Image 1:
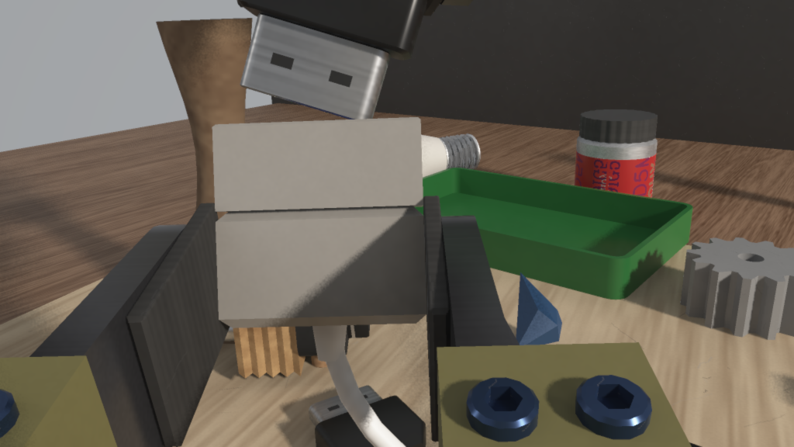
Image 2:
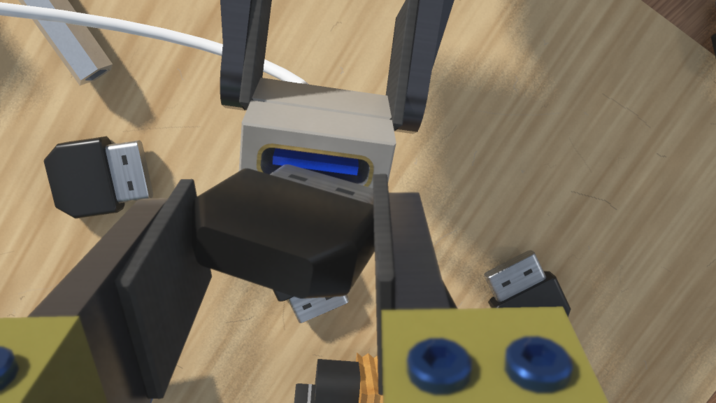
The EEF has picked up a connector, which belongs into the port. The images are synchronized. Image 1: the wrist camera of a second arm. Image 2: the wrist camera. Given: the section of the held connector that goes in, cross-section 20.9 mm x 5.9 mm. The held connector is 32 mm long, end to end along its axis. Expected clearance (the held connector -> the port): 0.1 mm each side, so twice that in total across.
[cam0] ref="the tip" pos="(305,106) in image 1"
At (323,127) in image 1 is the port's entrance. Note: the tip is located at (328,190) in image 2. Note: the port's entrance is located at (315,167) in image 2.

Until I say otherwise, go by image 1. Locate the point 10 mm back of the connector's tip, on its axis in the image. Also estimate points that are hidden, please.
(323,42)

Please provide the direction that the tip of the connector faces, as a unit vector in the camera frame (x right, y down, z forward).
[-0.29, 0.95, 0.13]

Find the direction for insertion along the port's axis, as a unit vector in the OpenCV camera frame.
[0.03, 1.00, 0.01]

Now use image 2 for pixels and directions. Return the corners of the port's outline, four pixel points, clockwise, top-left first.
(262,145), (371,160), (366,188), (259,174)

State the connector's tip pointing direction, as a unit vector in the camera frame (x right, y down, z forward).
[0.28, -0.33, 0.90]

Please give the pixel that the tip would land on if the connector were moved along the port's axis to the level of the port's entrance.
(329,181)

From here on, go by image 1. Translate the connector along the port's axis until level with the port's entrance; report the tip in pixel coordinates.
(306,130)

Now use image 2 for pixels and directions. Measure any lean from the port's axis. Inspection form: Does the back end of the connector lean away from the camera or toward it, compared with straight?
The back end leans 7° toward the camera.

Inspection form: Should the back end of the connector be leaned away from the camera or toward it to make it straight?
The back end should be leaned 7° away from the camera.

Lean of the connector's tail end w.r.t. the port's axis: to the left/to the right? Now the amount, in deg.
18 deg left

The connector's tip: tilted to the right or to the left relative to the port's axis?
right

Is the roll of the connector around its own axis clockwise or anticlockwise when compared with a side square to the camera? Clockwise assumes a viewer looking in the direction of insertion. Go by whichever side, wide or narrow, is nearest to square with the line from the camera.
anticlockwise

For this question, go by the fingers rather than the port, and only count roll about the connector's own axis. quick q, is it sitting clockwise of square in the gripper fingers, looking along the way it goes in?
yes

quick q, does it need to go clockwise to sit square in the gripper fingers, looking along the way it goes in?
no

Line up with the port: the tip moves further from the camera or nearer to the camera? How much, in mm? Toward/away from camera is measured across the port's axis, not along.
3 mm nearer

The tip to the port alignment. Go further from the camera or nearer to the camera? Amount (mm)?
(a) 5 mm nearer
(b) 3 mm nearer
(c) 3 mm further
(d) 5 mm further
b
